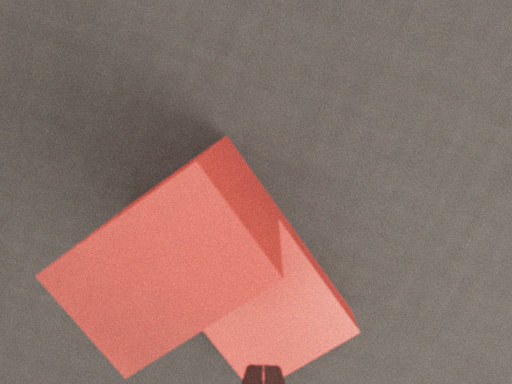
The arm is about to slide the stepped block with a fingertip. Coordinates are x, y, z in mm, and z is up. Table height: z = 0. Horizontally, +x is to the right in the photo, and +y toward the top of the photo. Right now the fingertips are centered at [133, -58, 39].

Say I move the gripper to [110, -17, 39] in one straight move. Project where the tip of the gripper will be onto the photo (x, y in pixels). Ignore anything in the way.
[180, 240]

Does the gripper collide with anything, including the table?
Yes

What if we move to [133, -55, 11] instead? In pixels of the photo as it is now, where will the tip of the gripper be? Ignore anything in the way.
[264, 312]

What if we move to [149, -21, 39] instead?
[319, 256]

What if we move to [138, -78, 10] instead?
[277, 364]

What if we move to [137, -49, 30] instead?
[277, 325]

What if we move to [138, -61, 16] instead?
[277, 335]

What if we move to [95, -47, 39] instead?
[136, 333]

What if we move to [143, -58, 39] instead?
[295, 371]
